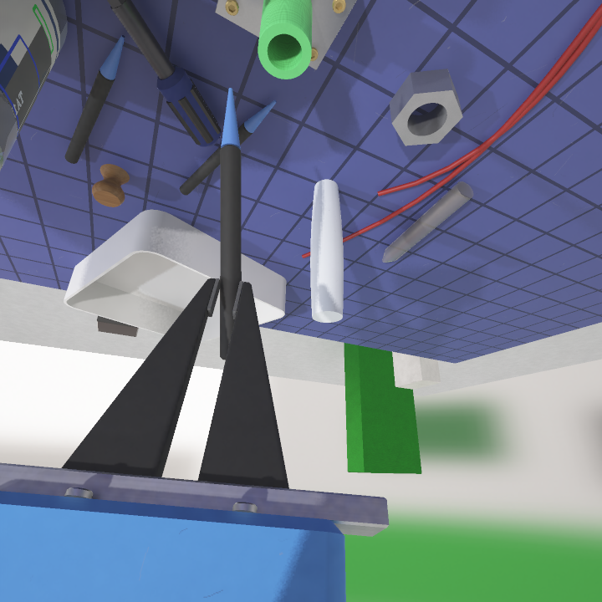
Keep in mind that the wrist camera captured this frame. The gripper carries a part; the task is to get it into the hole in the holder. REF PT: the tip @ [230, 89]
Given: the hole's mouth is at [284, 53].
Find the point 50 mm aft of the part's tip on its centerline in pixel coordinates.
[230, 214]

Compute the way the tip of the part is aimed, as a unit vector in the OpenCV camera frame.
[-0.02, -0.99, 0.10]

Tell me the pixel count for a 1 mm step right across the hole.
2.7

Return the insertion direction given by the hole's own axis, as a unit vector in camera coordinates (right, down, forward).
[0.02, -0.91, 0.42]

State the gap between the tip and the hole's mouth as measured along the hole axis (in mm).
6 mm

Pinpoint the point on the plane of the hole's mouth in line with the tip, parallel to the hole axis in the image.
[232, 78]

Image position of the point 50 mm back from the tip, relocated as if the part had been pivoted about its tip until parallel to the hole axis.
[214, 189]

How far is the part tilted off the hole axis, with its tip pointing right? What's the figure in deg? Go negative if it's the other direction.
-6.5

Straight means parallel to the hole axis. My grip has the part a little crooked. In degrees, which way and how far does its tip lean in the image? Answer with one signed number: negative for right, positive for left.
6.5°

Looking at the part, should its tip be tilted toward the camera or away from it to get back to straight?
away

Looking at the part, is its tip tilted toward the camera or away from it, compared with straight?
toward

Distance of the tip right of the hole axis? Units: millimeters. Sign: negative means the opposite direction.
-18

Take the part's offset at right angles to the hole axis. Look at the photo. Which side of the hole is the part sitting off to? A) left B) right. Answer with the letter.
A

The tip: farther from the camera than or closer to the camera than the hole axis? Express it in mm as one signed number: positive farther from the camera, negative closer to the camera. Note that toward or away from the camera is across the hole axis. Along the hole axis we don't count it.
14

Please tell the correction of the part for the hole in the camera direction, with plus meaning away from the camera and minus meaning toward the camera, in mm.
-14 mm
